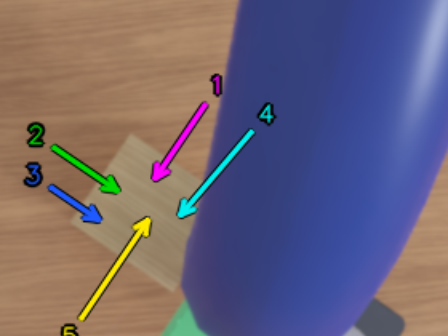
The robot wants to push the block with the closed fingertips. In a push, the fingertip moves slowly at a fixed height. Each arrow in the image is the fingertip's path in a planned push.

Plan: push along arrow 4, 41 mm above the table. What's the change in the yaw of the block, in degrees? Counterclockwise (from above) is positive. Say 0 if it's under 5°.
-14
